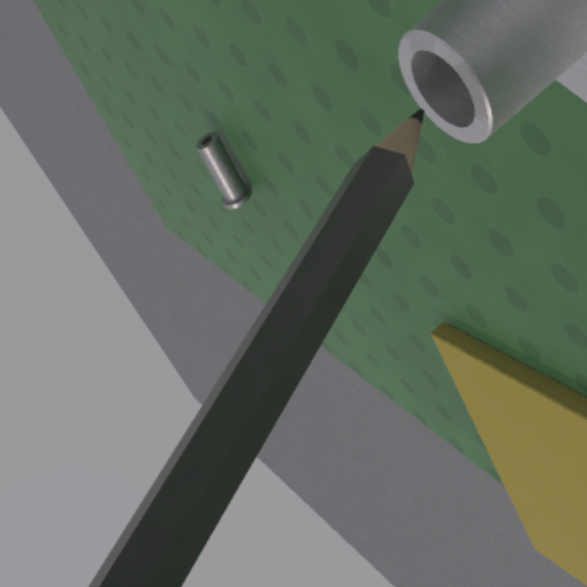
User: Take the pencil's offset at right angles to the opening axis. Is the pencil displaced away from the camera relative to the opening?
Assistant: Yes
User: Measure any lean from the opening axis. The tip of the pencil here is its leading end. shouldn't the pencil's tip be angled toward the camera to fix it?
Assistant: yes
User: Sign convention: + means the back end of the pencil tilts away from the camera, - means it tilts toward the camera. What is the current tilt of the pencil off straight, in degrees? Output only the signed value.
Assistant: -33.1
